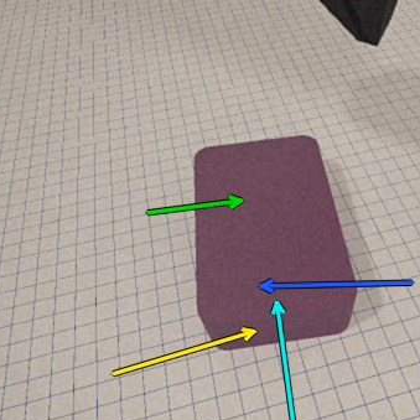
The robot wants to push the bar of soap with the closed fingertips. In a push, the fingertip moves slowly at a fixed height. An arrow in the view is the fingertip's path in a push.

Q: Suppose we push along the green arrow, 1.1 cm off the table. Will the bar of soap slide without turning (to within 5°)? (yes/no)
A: no
